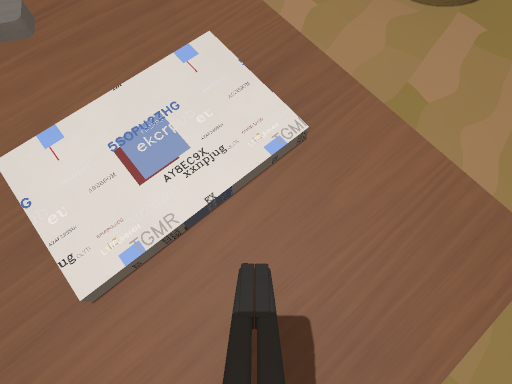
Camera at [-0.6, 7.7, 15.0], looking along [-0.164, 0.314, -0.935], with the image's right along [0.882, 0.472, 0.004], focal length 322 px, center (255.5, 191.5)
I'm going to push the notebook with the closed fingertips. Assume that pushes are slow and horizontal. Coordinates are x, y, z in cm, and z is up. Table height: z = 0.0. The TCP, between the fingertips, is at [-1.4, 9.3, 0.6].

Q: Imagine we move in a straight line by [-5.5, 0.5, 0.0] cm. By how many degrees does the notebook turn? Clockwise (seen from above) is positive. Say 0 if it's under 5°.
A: 13

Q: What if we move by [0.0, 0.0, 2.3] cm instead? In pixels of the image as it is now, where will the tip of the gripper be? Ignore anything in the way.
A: [254, 261]
